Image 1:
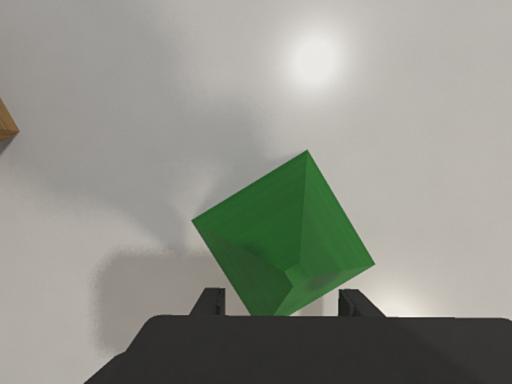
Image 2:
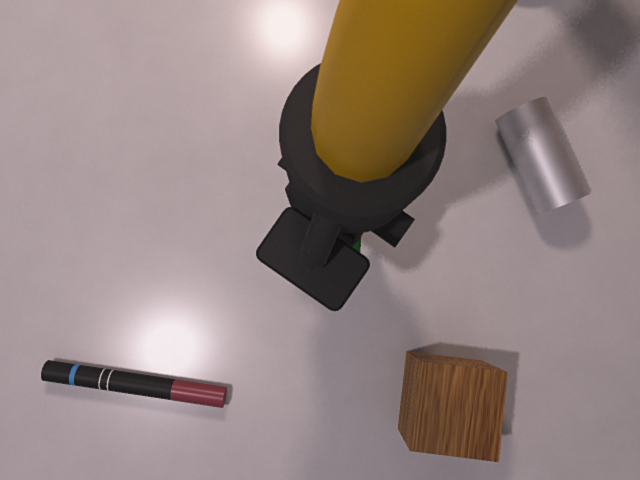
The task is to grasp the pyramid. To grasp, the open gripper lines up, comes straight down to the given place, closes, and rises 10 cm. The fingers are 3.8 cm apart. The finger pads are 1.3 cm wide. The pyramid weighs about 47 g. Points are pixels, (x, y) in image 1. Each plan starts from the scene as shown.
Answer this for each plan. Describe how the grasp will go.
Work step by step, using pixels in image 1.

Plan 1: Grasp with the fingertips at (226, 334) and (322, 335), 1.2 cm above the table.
Way in: clear.
The fingers overlap it by 0.1 cm from their tips.
They meet a corner or a slope.
That's too steep for friction to hold.
Answer: It slips out as the fingers close.

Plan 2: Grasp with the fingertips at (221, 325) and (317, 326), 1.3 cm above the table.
Way in: clear.
The fingers overlap it by 0.5 cm from their tips.
They meet a corner or a slope.
That's too steep for friction to hold.
Answer: It slips out of the fingers as they lift.
